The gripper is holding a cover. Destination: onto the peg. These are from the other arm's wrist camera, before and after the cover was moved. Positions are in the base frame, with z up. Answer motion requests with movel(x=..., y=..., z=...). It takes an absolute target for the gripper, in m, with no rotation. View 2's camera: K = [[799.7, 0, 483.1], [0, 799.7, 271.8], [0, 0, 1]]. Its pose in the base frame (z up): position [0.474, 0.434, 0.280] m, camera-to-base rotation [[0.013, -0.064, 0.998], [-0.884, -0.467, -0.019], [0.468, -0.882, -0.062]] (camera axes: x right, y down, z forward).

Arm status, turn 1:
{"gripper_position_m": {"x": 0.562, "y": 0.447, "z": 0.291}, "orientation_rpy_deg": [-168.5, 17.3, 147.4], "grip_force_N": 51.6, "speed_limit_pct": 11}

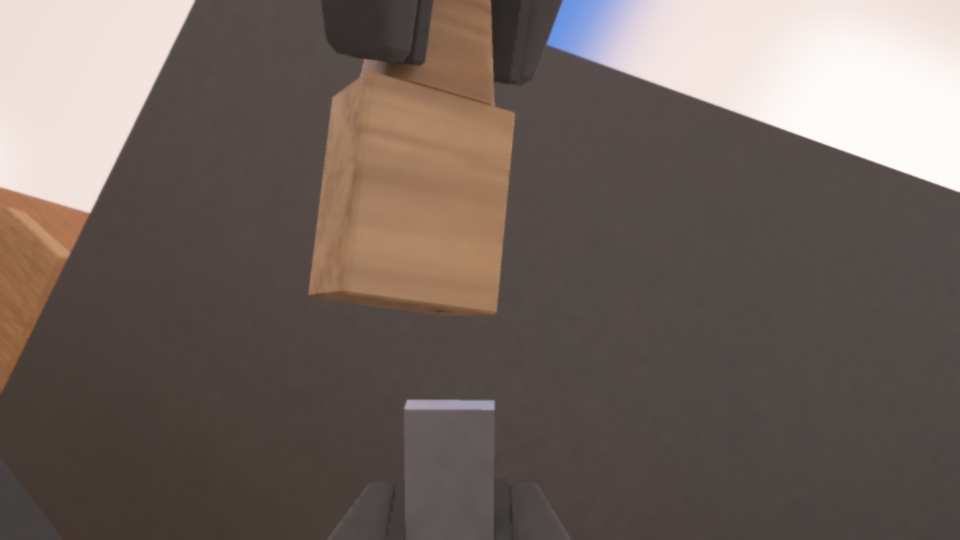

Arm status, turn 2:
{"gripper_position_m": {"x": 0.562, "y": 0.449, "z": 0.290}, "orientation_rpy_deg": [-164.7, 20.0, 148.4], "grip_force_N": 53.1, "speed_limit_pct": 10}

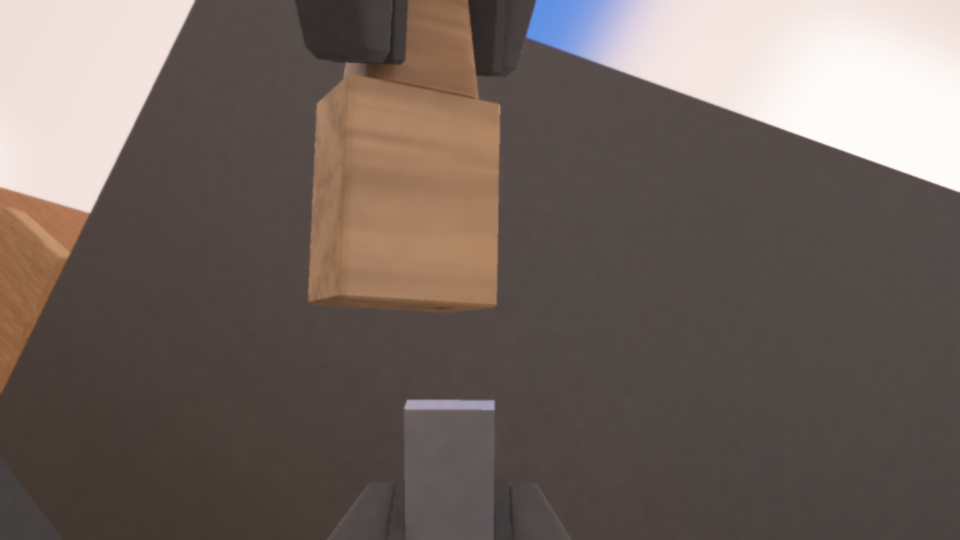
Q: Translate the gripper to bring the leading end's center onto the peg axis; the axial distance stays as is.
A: movel(x=0.561, y=0.445, z=0.292)
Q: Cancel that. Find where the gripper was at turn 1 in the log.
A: {"x": 0.562, "y": 0.447, "z": 0.291}
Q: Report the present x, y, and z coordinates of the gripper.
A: {"x": 0.562, "y": 0.449, "z": 0.290}
